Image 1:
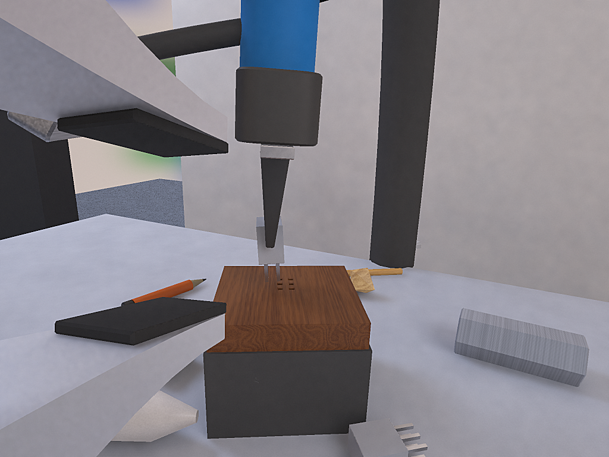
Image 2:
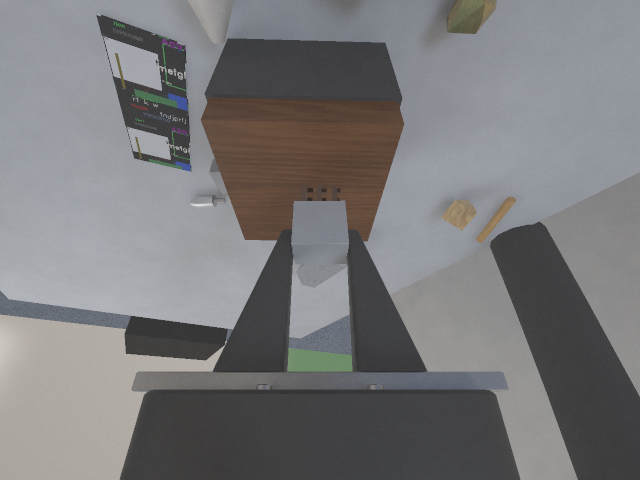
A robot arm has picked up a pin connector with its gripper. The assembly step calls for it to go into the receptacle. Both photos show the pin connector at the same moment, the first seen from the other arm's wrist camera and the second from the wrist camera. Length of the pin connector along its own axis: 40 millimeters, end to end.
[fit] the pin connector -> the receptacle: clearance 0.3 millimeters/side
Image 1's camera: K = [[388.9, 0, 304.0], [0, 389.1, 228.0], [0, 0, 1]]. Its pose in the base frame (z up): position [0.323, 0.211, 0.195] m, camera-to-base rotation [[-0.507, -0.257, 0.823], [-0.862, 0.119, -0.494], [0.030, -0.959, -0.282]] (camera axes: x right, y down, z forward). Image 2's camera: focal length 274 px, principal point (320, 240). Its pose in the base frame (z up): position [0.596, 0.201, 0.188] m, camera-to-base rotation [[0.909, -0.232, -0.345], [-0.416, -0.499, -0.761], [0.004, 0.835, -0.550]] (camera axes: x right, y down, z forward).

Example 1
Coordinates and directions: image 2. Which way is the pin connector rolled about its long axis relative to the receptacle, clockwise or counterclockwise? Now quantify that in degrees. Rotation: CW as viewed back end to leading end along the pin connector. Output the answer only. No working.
Counterclockwise, 1 degree

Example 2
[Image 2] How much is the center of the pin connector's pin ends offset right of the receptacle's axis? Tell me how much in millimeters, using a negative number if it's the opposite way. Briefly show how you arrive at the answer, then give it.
Leading end at (319, 193), receptacle at (323, 195)
Gap along the axis ≈ 7.0 mm
Pushed straight in, it lands at (319, 183)
Its miss has a component of 4.4 px left
Scale that way ≈ 1.75 px/mm
Offset = 4.4 / 1.75 = 2.5 mm
=> -2.5

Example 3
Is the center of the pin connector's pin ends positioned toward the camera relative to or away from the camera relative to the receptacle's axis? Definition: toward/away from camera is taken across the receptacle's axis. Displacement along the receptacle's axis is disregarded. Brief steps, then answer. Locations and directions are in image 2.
Image 2: leading end at (319, 193), receptacle at (323, 195)
Image 1: leading end at (272, 276), receptacle at (285, 283)
Let g be the gap along the axis, d the offset away from image 2's camera, and s the offset to the right in image 2
s ≈ -2.5 mm
In image 2 it looks -1.3 mm out along the axis: 0.74 g + 0.68 d + 0.01 s = -1.3
In image 1 it looks -9.3 mm across the axis (right is positive): 1.0 d - 0.08 s = -9.3
Solving: g = 7.0 mm, d = -9.5 mm
=> Toward

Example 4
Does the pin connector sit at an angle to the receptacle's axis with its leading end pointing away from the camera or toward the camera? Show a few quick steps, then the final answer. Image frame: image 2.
Leading end at (319, 193)
30 mm back along its center line: (319, 237)
If it were straight, that would be at (319, 239)
The difference has a component of 2.1 px toward the camera
At about 1.16 px/mm, that's 2.1 / 1.16 = 1.8 mm
Its back end leans asin(1.8 / 30) = 3° that way, so its leading end points away from the camera
=> Away
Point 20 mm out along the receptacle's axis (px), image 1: (286, 257)
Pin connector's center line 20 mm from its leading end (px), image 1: (270, 249)
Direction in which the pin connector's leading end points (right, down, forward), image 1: [0.03, 0.96, 0.28]
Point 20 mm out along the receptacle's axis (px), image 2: (324, 222)
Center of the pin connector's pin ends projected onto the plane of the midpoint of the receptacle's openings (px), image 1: (272, 285)

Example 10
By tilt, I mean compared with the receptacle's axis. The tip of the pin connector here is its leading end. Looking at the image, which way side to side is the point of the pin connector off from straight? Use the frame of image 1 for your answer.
Right
